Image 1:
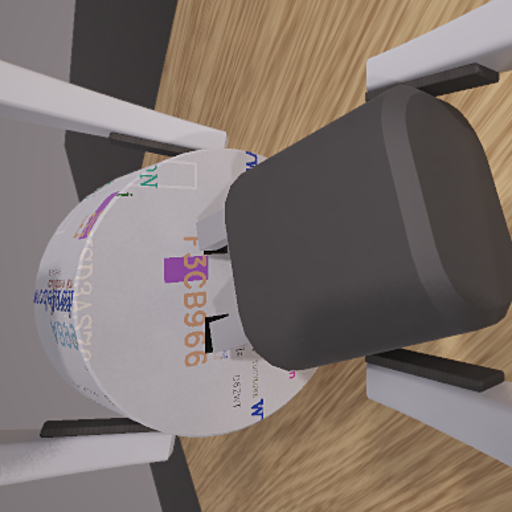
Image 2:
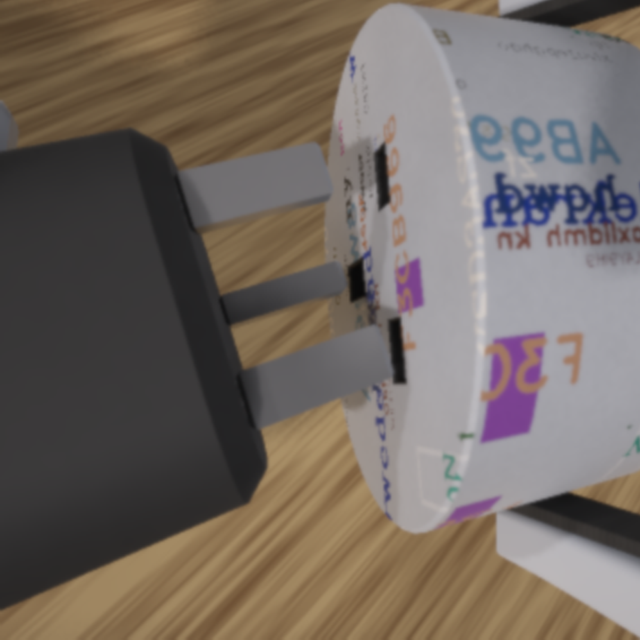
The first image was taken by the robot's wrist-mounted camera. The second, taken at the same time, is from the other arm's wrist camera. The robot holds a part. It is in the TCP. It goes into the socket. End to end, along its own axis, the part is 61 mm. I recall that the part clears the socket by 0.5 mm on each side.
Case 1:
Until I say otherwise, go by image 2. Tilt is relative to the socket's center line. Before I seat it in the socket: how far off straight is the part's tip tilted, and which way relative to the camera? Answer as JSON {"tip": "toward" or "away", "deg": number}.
{"tip": "toward", "deg": 5.7}

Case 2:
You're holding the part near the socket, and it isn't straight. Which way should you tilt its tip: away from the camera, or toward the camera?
away

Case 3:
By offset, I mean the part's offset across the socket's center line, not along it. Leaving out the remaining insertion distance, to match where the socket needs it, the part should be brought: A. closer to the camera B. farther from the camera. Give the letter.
B

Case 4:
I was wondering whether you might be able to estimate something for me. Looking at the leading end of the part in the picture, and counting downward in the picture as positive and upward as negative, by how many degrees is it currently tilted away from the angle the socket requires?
-14.0°

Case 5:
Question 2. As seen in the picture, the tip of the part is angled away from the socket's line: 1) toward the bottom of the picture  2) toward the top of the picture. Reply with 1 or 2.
2
